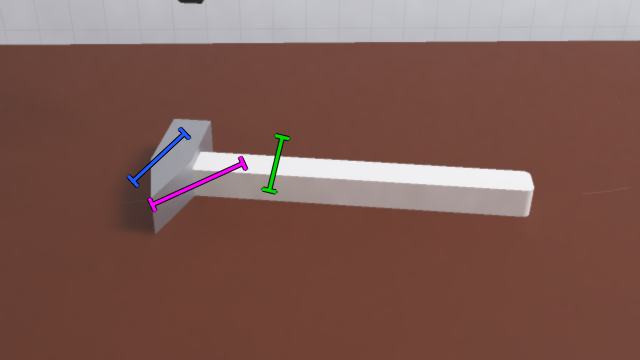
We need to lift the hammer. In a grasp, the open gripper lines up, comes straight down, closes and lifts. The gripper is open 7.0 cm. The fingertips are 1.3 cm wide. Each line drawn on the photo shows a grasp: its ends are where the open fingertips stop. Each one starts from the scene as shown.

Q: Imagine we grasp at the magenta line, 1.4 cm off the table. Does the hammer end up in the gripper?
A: No

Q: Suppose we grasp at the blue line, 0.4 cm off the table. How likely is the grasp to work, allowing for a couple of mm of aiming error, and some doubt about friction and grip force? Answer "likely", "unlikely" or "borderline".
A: unlikely
